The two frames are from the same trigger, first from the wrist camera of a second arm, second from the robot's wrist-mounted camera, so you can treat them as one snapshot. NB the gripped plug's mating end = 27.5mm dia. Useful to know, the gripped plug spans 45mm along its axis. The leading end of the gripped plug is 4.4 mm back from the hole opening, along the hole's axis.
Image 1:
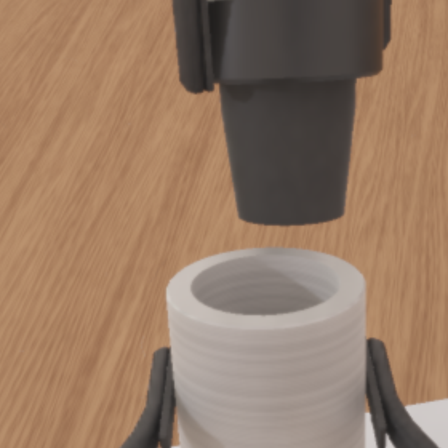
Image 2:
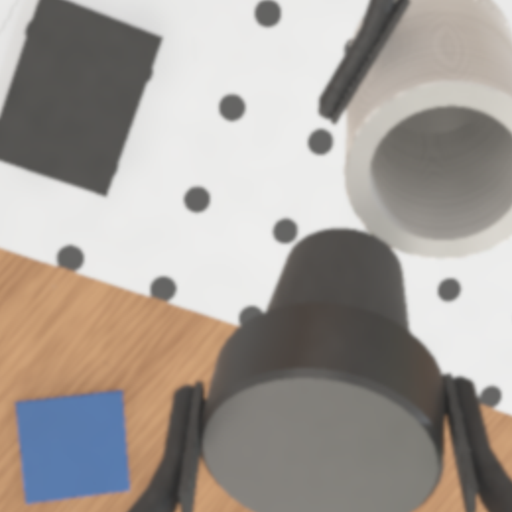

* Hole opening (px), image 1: [265, 282]
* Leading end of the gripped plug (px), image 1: [290, 213]
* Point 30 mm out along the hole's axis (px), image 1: [257, 123]
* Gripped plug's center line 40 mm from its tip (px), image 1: [285, 18]
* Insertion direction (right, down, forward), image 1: [0.06, 0.93, 0.35]
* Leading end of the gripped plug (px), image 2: [343, 274]
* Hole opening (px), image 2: [446, 175]
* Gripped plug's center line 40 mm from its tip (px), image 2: [321, 437]
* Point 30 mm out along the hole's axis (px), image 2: [458, 270]
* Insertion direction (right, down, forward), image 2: [0.07, -0.56, 0.83]
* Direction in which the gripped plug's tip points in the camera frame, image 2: [0.14, -0.63, 0.76]
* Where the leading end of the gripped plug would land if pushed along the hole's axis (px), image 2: [343, 261]
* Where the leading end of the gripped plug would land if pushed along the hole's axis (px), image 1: [291, 233]

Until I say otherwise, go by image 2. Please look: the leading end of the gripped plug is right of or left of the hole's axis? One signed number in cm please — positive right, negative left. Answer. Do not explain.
-1.95

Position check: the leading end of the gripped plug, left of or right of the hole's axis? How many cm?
Left, 1.95 cm

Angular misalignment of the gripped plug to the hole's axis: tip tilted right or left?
Right

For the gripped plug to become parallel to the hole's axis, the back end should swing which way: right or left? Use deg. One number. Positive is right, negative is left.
4

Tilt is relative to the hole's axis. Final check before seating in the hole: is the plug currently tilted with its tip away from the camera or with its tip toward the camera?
It is tilted with its tip 5° toward the camera.

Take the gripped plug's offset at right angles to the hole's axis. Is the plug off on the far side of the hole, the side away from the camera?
Yes

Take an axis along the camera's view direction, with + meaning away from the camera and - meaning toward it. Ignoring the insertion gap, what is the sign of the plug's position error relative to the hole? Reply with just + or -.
+
